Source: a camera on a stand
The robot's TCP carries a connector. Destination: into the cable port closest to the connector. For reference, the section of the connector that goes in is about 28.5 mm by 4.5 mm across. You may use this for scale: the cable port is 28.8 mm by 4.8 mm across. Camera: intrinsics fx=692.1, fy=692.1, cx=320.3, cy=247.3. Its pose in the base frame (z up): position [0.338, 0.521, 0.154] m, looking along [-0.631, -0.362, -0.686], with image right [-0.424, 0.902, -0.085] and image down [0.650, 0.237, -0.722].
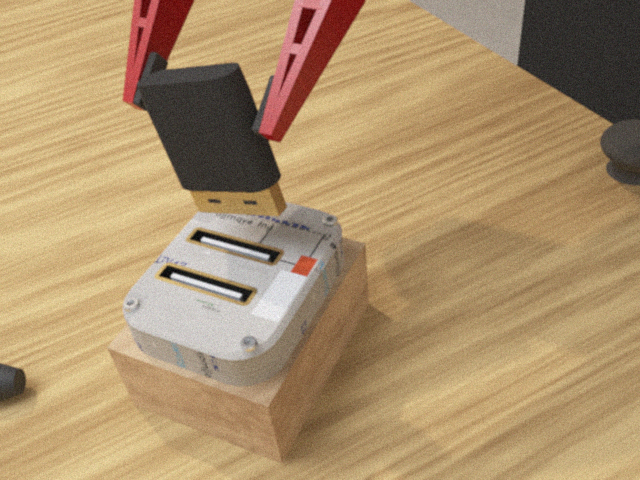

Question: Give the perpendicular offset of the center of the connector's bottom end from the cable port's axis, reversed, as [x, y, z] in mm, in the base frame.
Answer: [0.2, -5.4, 0.0]

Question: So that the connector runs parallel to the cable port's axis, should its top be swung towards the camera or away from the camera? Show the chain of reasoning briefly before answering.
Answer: If it were straight, the connector would be seen about 51° from end-on
It's seen about 63° from end-on
Its top leans 63 - 51 = 12° away from the camera, so its leading end points towards the camera
Answer: Towards

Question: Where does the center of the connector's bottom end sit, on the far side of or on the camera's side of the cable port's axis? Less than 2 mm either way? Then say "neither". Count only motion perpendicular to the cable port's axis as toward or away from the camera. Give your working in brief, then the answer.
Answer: Leading end at (241, 210), cable port at (234, 245)
Gap along the axis ≈ 15.1 mm
Pushed straight in, it lands at (250, 249)
Its miss has a component of 7.4 px towards the camera
Scale that way ≈ 2.3 px/mm
Offset = 7.4 / 2.3 = 3.2 mm
Answer: Camera's side

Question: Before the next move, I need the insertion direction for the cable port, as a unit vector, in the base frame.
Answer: [0.00, 0.00, -1.00]

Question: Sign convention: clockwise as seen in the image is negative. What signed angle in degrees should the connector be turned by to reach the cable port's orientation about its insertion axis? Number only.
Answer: 2

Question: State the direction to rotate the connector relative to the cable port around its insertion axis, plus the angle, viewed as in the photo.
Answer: counterclockwise, 2°

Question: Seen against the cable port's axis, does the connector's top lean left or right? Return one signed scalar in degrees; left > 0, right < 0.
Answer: 9

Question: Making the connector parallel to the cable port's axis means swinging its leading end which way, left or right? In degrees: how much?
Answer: 9° left

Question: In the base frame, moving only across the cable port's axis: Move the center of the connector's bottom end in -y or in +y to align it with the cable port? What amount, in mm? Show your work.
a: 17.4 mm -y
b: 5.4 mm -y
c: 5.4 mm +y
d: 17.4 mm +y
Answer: Move right ≈ -4.4 mm, along [-0.62, 0.78, 0.00]
Move away from the camera ≈ 3.2 mm, along [-0.78, -0.62, 0.00]
y: -4.4 × 0.78 + 3.2 × -0.62 = -5.4 mm
Answer: b

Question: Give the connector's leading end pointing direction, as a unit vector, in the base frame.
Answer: [0.07, 0.25, -0.97]
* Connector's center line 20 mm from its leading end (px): (215, 146)
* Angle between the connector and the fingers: 51°
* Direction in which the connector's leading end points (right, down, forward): [0.28, 0.80, 0.53]
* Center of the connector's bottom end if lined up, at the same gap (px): (224, 206)
